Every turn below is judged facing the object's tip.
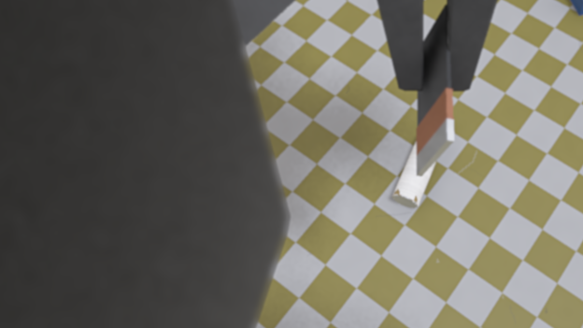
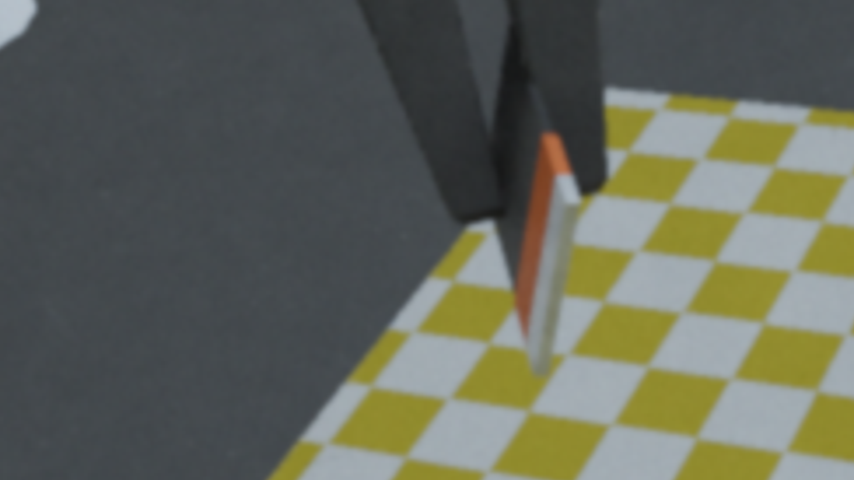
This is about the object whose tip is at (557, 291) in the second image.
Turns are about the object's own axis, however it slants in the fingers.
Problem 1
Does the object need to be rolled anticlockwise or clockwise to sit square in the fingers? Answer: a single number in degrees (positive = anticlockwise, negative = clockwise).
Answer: +18
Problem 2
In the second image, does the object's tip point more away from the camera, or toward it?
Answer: toward
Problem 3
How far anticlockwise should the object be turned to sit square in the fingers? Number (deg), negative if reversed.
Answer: +18
